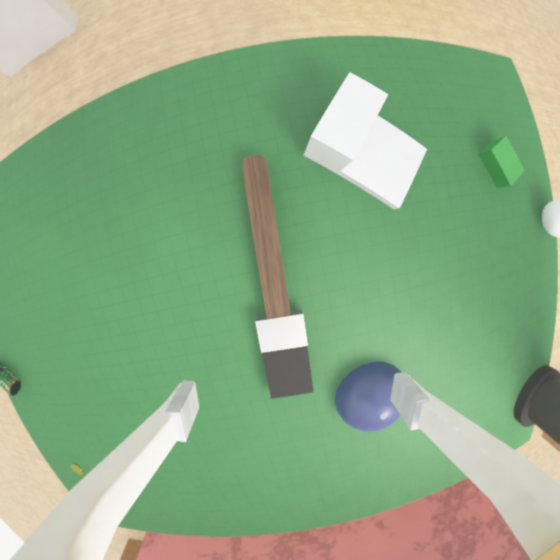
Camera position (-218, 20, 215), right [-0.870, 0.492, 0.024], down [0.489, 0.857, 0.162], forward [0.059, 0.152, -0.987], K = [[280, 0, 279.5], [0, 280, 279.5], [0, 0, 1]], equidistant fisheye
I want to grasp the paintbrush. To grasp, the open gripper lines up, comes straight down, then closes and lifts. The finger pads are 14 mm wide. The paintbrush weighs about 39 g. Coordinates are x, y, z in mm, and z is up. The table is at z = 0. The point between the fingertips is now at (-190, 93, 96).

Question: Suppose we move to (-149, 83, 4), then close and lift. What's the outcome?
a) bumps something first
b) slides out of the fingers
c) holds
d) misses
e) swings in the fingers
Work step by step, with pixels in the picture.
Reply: Open fingertips: (180, 344) and (299, 343)
Their height above the table: 4 mm
Way in: a finger hits the paintbrush at (306, 338).
Answer: a

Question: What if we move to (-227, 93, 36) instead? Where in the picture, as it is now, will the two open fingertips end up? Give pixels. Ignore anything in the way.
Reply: (263, 324) and (403, 318)

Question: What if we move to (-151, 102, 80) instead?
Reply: (164, 413) and (329, 414)

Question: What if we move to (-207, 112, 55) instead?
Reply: (252, 371) and (400, 362)

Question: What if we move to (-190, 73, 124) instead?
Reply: (153, 392) and (402, 386)
